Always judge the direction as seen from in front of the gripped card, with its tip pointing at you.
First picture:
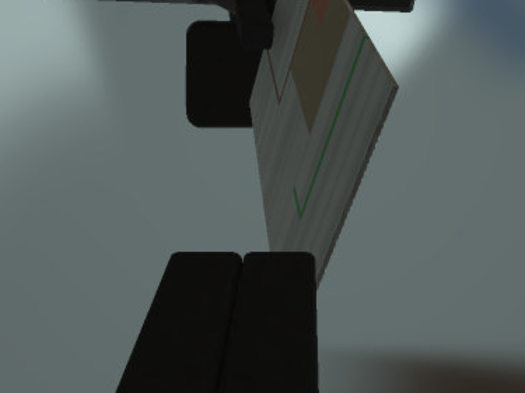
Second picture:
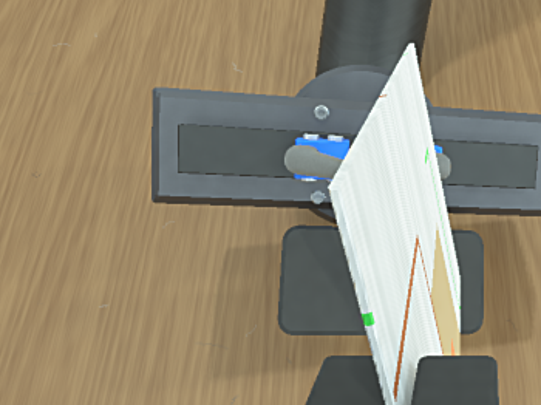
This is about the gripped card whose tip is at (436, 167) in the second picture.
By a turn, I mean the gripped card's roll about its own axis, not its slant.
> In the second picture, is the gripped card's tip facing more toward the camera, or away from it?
away

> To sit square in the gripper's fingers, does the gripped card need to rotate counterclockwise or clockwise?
counterclockwise
